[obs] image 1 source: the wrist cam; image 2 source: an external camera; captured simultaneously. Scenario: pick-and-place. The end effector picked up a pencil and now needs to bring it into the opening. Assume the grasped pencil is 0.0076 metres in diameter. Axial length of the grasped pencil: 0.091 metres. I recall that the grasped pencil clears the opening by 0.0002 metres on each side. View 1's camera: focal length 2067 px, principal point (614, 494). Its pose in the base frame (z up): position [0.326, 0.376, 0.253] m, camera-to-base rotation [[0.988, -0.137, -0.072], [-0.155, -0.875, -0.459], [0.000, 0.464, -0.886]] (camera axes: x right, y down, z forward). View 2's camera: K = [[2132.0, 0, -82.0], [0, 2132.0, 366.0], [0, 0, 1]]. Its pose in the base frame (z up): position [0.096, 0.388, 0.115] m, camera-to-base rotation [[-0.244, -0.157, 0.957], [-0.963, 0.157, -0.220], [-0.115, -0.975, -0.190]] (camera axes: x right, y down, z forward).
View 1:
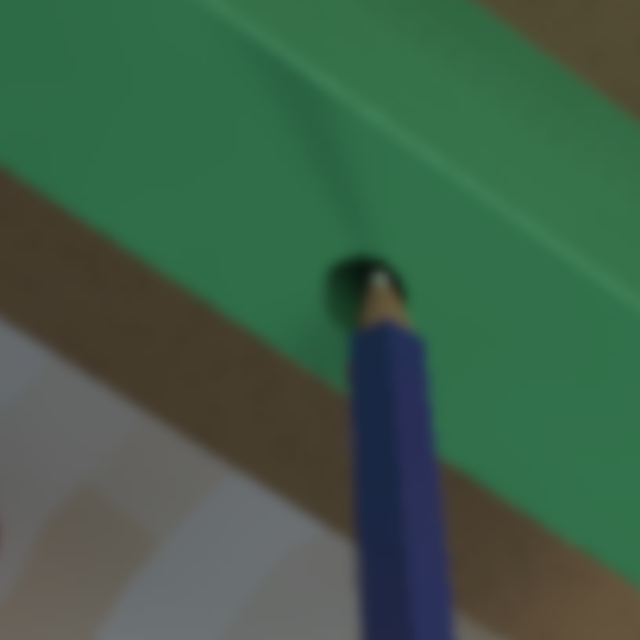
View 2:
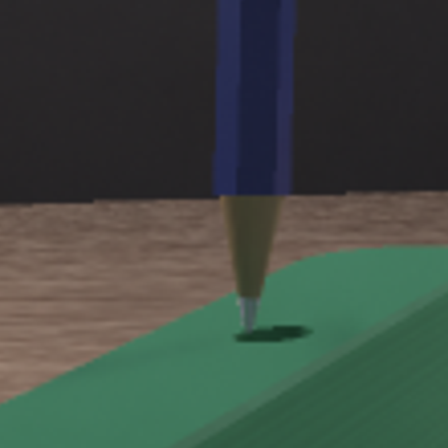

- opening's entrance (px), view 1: (363, 295)
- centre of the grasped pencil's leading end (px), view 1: (379, 275)
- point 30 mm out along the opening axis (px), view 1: (323, 439)
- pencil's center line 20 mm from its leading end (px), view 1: (388, 394)
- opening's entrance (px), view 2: (272, 334)
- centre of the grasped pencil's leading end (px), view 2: (248, 332)
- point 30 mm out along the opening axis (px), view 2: (247, 32)
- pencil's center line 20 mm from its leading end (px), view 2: (253, 132)
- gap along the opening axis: 0.02 cm
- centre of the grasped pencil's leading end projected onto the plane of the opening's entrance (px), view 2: (248, 334)
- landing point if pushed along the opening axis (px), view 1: (379, 274)

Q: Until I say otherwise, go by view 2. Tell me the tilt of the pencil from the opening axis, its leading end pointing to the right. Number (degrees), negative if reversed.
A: -6

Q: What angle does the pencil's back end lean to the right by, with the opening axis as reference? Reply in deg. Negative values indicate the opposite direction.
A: 6

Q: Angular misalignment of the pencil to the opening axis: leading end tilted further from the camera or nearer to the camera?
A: nearer

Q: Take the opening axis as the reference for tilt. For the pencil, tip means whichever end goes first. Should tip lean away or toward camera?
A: away

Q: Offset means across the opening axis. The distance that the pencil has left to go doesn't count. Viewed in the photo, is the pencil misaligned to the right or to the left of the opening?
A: Left

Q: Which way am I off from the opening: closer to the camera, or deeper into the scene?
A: Deeper into the scene.

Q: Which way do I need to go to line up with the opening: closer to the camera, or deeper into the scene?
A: Closer to the camera.
